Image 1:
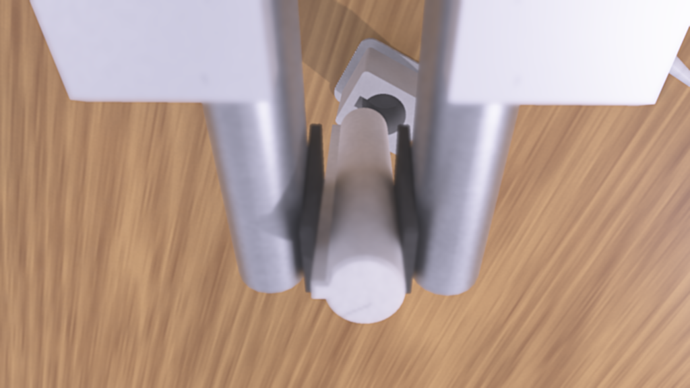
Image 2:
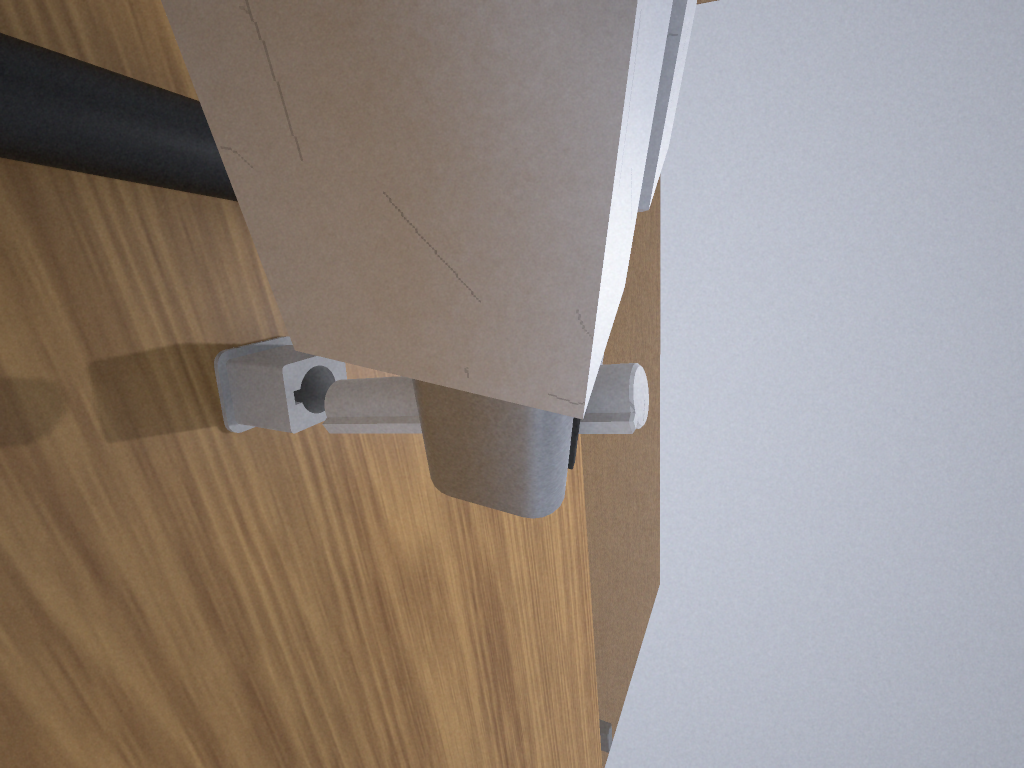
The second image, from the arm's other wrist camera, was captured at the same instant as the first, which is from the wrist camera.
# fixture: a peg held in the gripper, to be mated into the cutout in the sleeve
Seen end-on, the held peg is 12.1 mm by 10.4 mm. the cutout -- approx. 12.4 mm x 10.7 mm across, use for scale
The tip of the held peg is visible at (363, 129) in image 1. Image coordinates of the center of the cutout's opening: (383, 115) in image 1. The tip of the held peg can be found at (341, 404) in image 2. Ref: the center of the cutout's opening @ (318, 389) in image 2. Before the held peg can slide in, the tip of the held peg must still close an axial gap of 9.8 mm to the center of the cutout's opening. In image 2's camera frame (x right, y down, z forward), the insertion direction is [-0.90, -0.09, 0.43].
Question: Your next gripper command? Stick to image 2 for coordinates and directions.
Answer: Swing the peg's back end 7° down in the image and 3° farther from the camera, pivoting on its tip. Twist it 29° clockwise, as seen from its back end. Shift the peg 3 mm up in the image and 3 mm farther from the camera. Then slide it straight in.
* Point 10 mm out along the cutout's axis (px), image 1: (381, 133)
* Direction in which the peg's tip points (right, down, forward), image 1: [0.02, -0.43, 0.90]
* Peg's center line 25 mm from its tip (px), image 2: (440, 401)
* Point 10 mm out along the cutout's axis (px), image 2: (353, 393)
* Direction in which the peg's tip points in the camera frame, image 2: [-0.89, 0.04, 0.46]
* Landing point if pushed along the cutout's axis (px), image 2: (306, 399)
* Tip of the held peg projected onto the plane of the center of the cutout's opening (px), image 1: (366, 111)
